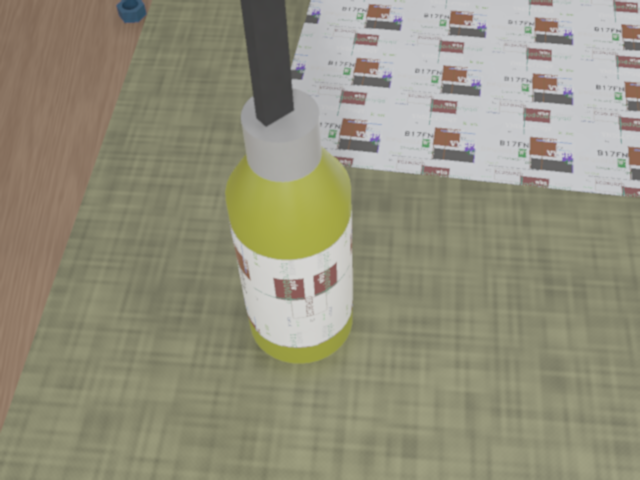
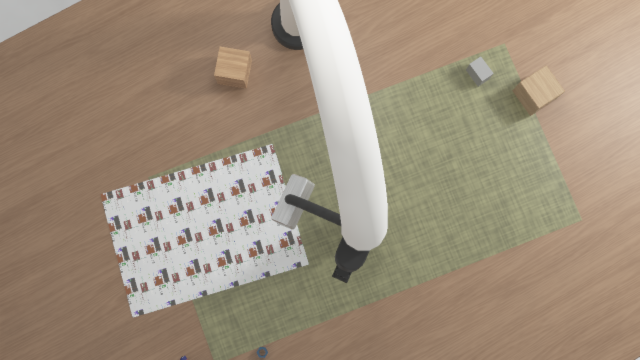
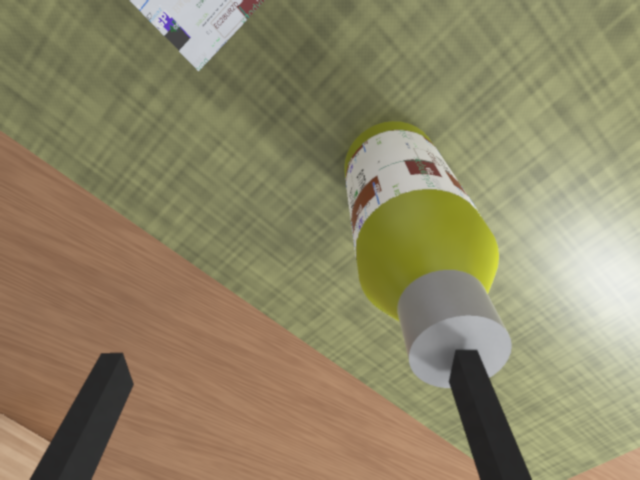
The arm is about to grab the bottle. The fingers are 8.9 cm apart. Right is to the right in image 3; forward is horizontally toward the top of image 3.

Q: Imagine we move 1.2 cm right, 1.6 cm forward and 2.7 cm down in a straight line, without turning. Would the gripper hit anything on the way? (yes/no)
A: yes
